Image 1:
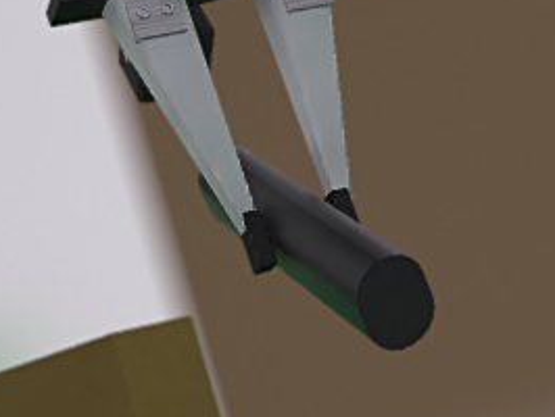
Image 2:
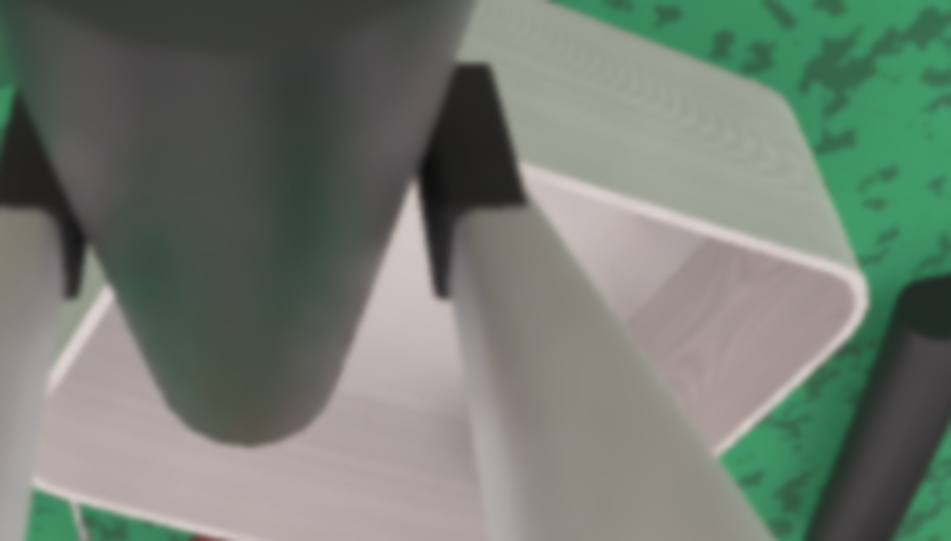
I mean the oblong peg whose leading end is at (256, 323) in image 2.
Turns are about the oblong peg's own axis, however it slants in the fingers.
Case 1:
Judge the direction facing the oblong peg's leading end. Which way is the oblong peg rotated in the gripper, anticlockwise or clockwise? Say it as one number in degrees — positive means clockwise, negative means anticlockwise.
-16.7

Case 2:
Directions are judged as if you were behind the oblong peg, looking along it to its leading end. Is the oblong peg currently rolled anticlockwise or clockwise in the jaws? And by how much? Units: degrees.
16.7 degrees clockwise

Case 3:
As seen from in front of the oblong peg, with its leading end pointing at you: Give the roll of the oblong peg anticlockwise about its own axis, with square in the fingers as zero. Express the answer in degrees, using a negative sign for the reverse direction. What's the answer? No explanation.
+16.7

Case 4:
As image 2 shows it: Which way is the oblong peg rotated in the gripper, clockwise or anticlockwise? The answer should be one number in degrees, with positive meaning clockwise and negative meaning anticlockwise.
+16.7
